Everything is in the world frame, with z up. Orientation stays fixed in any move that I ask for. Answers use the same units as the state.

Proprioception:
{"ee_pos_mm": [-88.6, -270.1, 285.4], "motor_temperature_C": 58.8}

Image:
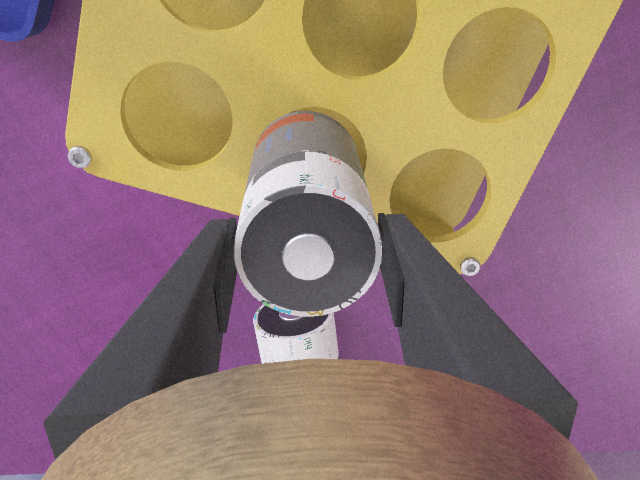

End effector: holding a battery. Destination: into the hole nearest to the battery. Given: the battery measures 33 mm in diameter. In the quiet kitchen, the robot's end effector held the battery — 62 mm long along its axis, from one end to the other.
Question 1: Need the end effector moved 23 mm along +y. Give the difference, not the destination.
[0.0, 23.0, 0.0]
